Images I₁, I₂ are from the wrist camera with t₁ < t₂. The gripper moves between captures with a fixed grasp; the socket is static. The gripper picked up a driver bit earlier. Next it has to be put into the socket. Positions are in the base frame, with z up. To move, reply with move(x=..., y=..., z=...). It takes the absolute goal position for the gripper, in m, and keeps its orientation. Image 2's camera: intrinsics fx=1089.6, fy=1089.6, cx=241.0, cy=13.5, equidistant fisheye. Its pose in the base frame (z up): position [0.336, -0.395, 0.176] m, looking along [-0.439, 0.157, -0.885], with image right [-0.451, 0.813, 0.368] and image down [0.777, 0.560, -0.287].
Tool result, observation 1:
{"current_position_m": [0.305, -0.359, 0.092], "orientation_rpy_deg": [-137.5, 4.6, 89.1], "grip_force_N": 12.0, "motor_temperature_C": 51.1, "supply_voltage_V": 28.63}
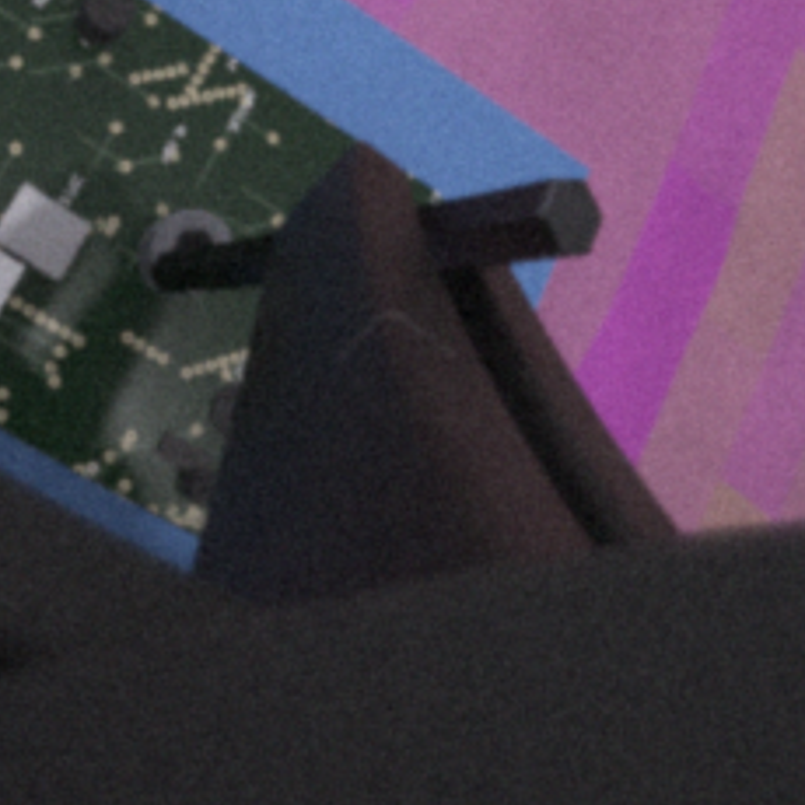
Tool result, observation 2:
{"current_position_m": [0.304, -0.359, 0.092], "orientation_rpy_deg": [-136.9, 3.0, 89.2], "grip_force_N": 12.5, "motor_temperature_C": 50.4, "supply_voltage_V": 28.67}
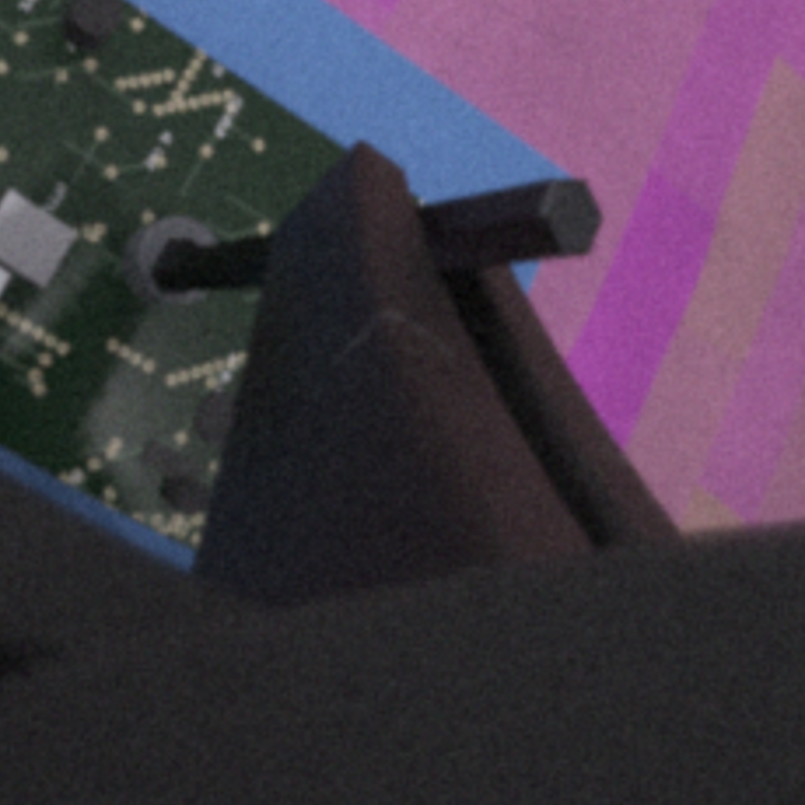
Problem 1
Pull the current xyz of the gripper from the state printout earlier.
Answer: [0.304, -0.359, 0.092]
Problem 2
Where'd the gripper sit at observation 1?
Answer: [0.305, -0.359, 0.092]
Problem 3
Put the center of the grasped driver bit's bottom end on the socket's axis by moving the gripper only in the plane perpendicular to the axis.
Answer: move(x=0.302, y=-0.358, z=0.092)
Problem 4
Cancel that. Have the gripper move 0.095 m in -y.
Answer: move(x=0.304, y=-0.454, z=0.092)
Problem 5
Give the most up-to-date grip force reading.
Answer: 12.5 N
